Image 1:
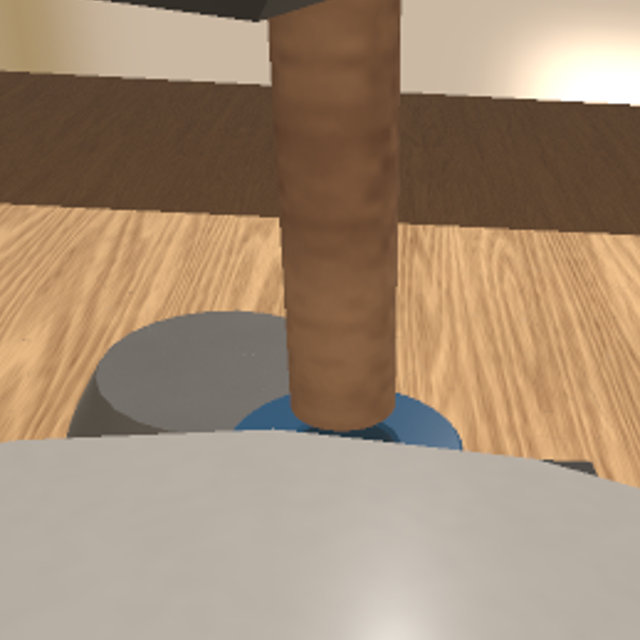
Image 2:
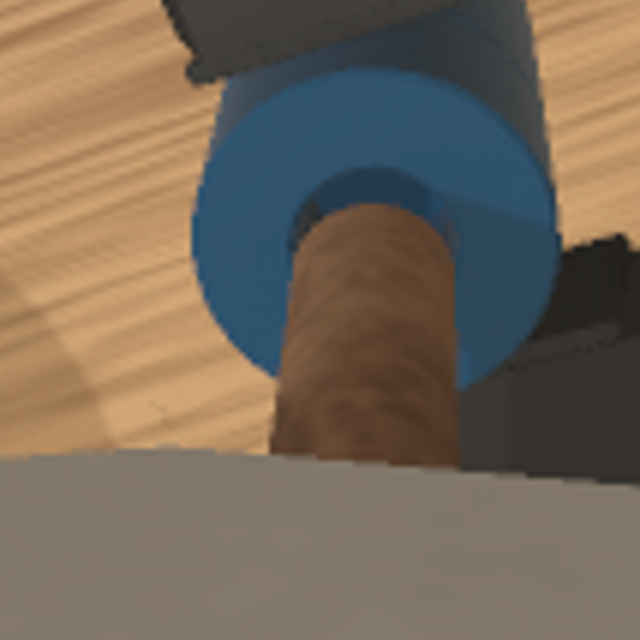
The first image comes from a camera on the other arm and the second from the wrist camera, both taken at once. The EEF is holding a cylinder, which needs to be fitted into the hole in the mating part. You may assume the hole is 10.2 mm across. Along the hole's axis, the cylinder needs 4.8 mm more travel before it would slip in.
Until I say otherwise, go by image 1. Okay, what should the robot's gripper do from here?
It's lined up and straight, so slide it straight in.
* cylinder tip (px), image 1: (343, 402)
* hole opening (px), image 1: (343, 444)
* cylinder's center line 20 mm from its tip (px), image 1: (338, 195)
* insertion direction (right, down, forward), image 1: [-0.01, 0.84, 0.54]
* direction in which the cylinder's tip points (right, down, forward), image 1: [-0.01, 0.84, 0.54]
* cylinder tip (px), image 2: (373, 278)
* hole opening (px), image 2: (376, 247)
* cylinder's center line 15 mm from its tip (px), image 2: (367, 392)
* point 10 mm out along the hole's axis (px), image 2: (372, 315)
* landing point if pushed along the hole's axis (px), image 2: (375, 247)
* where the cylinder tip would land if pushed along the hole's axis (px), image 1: (344, 444)
